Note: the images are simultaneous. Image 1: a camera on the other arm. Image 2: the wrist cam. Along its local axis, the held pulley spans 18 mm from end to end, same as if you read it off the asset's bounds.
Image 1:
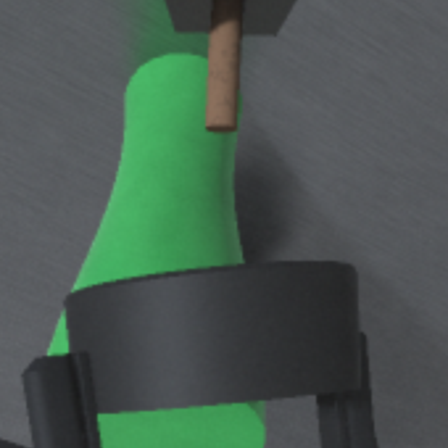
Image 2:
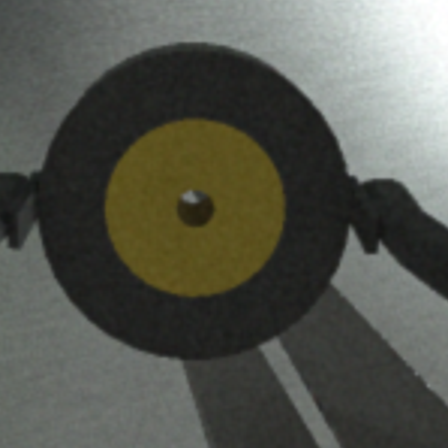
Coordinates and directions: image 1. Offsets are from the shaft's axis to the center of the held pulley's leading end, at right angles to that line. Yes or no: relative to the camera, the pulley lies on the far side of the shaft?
No
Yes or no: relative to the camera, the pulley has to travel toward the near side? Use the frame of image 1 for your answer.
No
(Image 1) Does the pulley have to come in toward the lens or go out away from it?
out
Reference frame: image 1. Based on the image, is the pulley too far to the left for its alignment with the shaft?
Yes
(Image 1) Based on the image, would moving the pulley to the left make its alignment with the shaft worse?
Yes
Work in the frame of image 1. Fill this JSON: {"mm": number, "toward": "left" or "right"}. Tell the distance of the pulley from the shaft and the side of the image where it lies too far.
{"mm": 0.8, "toward": "left"}
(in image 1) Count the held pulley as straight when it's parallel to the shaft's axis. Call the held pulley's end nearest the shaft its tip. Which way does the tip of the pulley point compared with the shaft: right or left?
Left
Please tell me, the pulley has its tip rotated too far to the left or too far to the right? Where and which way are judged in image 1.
Too far to the left.
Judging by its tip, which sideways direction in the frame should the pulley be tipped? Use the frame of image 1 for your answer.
Right
